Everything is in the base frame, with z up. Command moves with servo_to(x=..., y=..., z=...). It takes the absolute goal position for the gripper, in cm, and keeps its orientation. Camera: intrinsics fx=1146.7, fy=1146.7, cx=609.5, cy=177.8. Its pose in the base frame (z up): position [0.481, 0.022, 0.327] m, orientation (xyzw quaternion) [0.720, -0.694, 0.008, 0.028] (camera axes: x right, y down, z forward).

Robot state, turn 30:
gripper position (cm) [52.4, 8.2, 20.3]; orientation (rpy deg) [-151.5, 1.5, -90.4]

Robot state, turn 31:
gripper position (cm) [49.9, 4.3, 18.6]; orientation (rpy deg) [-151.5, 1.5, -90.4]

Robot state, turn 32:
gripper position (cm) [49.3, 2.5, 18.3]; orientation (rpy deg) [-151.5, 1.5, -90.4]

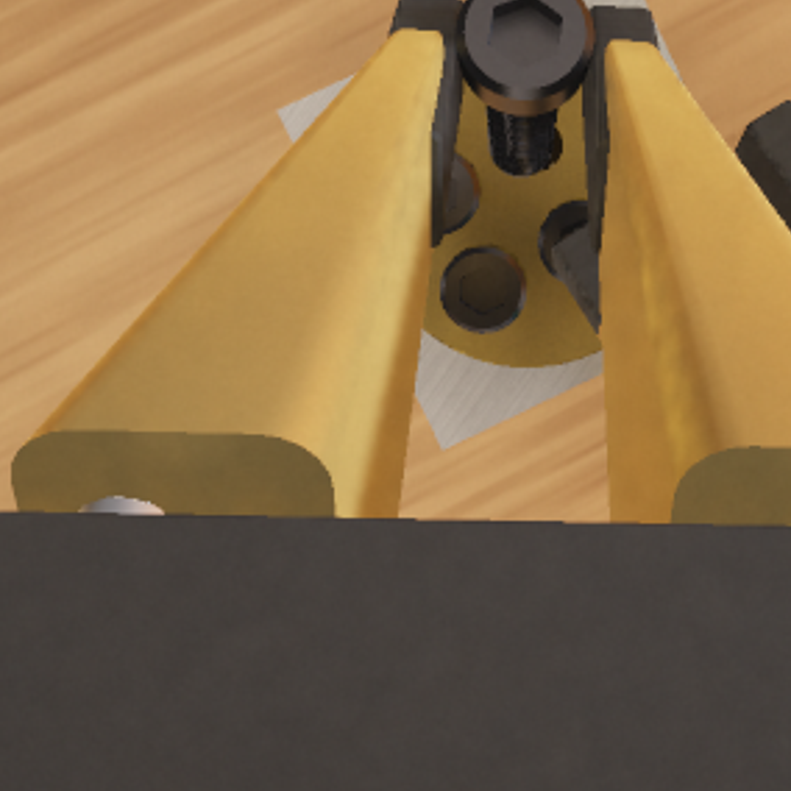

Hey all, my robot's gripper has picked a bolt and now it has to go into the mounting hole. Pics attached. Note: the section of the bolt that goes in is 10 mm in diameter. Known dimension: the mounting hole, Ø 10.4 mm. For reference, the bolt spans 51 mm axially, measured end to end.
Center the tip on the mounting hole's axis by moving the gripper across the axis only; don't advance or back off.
servo_to(x=49.3, y=2.3, z=18.3)

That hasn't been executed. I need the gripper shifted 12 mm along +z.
servo_to(x=49.3, y=2.5, z=19.5)
